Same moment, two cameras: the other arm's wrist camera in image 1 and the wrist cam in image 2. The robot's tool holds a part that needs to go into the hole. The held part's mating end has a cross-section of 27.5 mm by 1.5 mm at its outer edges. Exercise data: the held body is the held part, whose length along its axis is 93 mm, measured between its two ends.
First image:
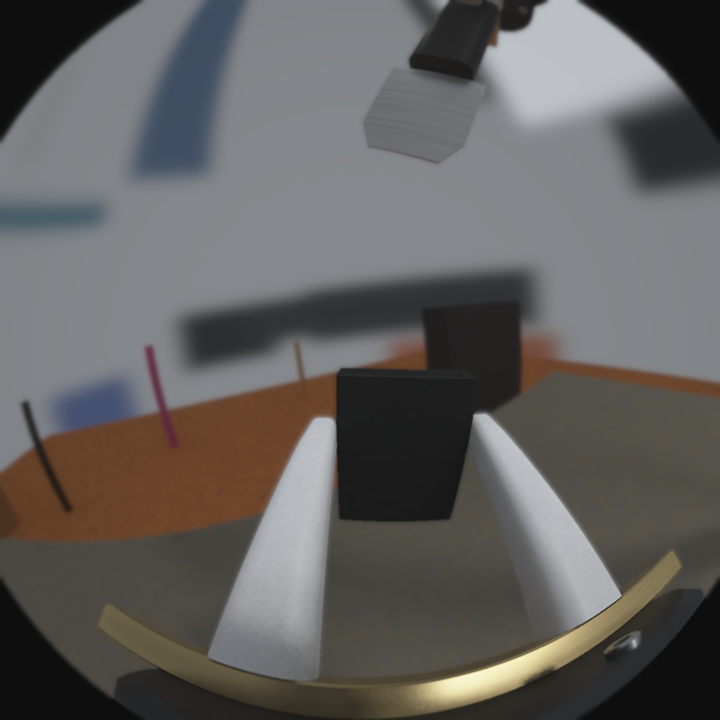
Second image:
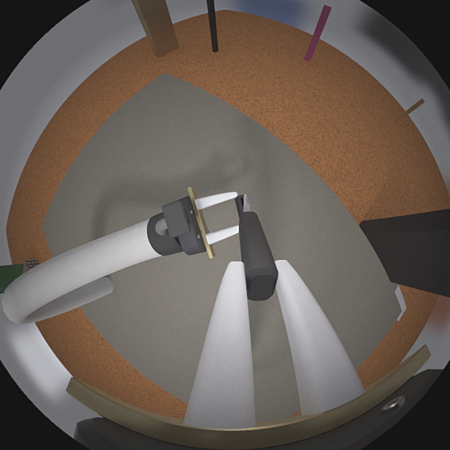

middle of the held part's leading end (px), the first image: [401, 153]
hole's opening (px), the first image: [407, 373]
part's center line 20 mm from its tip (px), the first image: [425, 102]
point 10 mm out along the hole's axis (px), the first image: [409, 334]
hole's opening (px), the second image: [244, 209]
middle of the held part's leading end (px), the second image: [243, 206]
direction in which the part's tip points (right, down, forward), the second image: [0.03, -0.44, 0.90]
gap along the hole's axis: 56.5 mm
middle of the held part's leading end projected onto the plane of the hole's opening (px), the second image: [238, 208]
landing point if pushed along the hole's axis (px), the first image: [400, 380]

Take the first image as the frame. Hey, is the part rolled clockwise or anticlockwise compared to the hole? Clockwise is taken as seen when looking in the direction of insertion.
clockwise

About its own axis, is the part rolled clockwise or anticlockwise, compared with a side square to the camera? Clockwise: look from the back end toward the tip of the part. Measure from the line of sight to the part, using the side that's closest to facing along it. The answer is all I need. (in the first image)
clockwise

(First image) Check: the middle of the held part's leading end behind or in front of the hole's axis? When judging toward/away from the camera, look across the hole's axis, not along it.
in front

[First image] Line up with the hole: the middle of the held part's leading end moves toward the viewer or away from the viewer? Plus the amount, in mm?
away, 7.6 mm

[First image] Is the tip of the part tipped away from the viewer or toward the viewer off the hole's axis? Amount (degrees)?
away, 5°

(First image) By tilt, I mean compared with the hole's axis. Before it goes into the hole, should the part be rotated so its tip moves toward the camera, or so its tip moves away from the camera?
It should be rotated so its tip moves toward the camera.

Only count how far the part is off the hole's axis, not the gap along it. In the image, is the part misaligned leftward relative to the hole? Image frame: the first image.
Yes

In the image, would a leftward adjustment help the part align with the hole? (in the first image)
No

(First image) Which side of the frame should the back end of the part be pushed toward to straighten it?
Left
